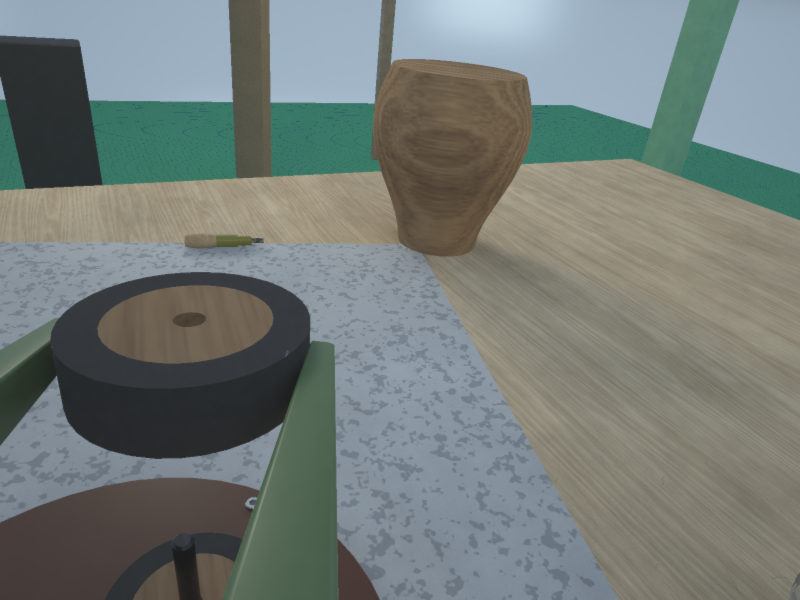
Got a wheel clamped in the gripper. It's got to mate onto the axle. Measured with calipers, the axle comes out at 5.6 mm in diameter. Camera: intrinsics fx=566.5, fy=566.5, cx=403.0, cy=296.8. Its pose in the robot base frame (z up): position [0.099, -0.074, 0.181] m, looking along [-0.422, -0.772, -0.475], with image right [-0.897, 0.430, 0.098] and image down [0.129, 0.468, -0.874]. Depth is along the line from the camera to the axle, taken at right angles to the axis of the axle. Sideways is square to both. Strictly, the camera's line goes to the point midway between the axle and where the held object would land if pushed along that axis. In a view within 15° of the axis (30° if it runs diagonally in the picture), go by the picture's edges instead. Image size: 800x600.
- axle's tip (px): [182, 539]
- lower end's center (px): [194, 383]
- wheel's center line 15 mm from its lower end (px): [189, 321]
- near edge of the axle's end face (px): [183, 546]
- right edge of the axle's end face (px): [190, 537]
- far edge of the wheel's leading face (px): [185, 330]
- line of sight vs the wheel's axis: 56°
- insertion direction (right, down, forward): [-0.10, 0.87, 0.48]
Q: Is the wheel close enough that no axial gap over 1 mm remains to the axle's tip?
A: no
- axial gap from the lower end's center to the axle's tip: 54.0 mm
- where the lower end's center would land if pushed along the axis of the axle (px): [210, 552]
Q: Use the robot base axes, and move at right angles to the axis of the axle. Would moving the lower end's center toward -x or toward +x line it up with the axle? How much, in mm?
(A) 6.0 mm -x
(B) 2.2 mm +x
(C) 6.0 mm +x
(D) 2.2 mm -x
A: C
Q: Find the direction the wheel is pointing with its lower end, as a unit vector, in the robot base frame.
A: [0.02, 0.05, -1.00]
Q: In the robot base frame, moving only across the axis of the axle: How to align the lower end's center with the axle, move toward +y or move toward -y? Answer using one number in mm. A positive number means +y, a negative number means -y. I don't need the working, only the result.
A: -6.3
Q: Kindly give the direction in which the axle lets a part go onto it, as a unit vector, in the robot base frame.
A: [0.00, 0.00, -1.00]
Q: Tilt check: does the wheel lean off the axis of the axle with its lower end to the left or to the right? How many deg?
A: left, 1°
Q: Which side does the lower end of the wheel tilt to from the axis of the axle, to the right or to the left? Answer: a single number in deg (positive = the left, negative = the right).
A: +1
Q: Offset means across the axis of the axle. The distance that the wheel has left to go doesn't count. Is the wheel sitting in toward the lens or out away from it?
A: in
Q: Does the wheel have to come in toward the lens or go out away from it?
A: out
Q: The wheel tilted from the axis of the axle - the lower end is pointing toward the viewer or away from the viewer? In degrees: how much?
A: toward, 3°
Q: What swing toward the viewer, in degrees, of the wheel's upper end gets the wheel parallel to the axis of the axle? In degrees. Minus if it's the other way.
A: +3
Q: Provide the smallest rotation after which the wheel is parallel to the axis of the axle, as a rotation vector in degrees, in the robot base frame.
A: [-3, 1, 0]
